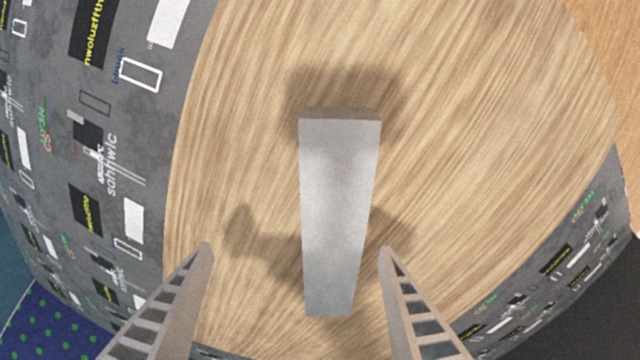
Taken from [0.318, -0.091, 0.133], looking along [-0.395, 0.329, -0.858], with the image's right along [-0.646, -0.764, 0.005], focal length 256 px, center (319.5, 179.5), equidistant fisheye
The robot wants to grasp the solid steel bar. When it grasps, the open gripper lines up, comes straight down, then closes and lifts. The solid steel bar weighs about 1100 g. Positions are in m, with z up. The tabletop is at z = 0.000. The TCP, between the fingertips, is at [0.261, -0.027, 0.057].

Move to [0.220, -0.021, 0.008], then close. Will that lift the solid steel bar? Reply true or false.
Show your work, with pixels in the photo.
Open fingertips: [277, 237] and [389, 237]
Their height above the table: 0.008 m
Way in: clear.
The fingers overlap it by 0.015 m from their tips.
Width at the pads: 0.038 m
Once gripped, the pads press on it head-on.
Weight: about 1100 g
Center of mass: [331, 239], 0.002 m horizontally from the middle of where it's gripped
The pads can hold that.
Answer: true

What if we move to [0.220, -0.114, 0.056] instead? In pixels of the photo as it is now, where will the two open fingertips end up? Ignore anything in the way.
[424, 207] and [545, 202]

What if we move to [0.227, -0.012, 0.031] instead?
[254, 261] and [378, 262]

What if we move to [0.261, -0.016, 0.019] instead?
[221, 213] and [350, 216]

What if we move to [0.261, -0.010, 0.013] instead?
[219, 212] and [342, 215]
